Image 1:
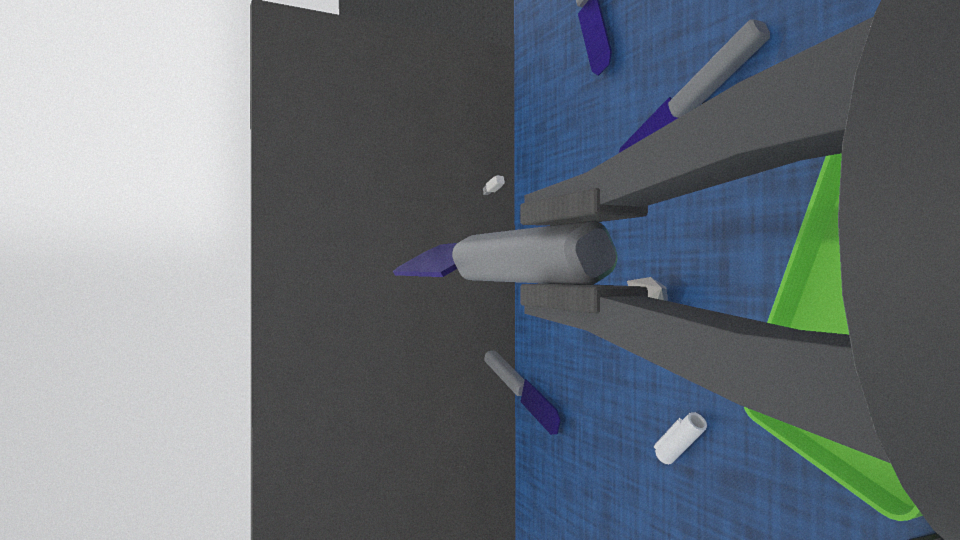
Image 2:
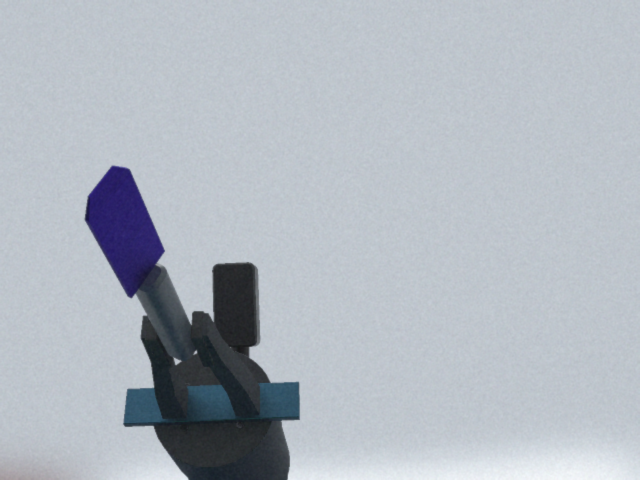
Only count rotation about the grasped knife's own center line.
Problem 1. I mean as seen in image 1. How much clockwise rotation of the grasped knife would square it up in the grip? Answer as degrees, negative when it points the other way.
28
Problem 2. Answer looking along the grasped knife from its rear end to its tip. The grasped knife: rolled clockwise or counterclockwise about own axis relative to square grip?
Counterclockwise
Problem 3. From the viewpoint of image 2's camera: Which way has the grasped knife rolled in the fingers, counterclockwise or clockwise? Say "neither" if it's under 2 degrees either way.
Clockwise
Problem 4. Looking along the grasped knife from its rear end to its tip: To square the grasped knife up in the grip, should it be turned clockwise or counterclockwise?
Clockwise
